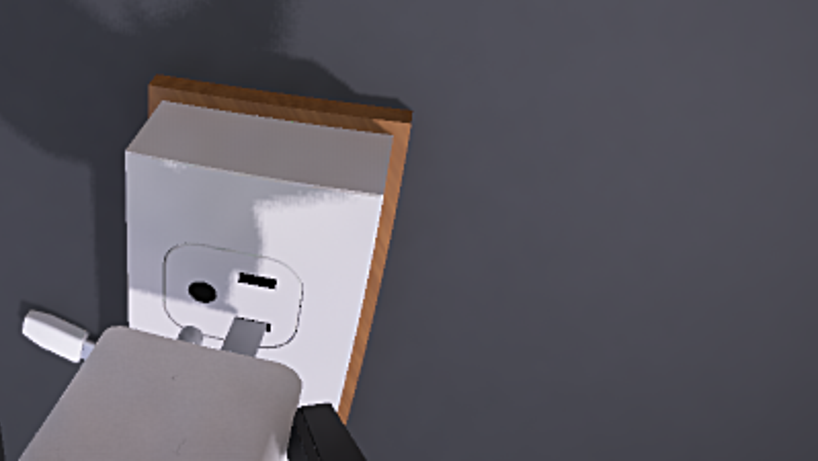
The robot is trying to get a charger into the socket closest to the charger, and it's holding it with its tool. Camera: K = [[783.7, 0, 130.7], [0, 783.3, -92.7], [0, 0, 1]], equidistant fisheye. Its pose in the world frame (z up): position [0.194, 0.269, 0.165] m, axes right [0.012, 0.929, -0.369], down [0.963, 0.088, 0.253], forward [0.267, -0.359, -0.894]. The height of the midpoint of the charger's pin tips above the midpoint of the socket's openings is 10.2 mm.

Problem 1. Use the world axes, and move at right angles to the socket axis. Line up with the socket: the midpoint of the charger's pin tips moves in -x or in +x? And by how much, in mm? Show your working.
Move right ≈ -1.8 mm, along [0.22, 0.98, 0.00]
Move away from the camera ≈ -1.4 mm, along [0.98, -0.22, 0.00]
x: -1.8 × 0.22 + -1.4 × 0.98 = -1.8 mm
=> -x, 1.8 mm
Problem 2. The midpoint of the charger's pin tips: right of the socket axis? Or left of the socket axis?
Right
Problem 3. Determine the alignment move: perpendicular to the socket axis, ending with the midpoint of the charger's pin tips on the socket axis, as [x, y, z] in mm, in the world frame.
[-1.7, -1.4, 0.0]
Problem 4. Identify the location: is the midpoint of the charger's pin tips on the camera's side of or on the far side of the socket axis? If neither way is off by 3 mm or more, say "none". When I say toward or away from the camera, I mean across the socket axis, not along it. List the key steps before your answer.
Leading end at x=222, y=339, socket at x=230, y=298
Gap along the axis ≈ 10.2 mm
Pushed straight in, it lands at x=236, y=305
Its miss has a component of 4.8 px away from the camera
Scale that way ≈ 3.39 px/mm
Offset = 4.8 / 3.39 = 1.4 mm
=> none
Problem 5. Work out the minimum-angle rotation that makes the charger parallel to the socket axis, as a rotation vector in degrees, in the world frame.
[0, 2, 0]
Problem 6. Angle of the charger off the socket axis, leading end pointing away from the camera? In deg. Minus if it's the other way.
+2
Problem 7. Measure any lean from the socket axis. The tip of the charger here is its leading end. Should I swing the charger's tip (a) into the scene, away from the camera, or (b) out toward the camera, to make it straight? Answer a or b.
b
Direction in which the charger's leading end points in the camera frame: [0.37, -0.22, 0.90]
